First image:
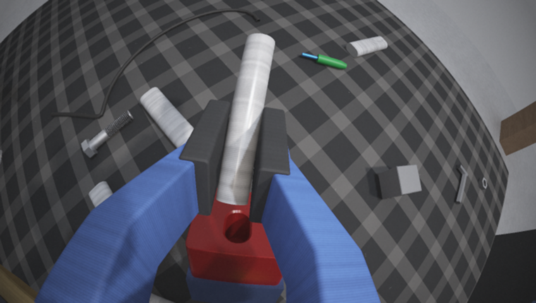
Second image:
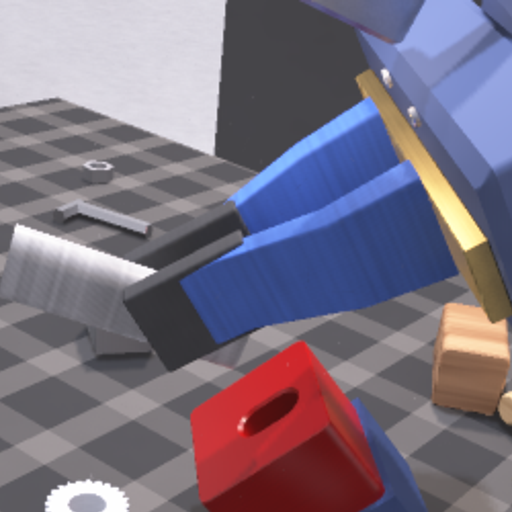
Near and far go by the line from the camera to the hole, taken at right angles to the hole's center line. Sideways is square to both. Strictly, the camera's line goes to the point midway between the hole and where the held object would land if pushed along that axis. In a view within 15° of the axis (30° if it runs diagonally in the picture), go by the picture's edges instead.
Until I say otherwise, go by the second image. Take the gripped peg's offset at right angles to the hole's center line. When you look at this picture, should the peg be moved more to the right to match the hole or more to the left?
left
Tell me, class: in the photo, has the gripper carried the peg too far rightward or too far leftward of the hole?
It has carried it too far rightward.
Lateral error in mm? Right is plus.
9 mm
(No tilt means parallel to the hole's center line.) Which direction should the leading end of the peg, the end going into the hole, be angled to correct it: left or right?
left
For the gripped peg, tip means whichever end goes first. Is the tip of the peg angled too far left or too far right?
Too far right
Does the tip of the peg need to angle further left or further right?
Further left
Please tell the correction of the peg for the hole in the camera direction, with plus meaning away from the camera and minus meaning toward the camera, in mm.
+6 mm
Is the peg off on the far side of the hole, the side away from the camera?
No
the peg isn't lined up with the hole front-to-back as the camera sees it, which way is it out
forward, toward the camera
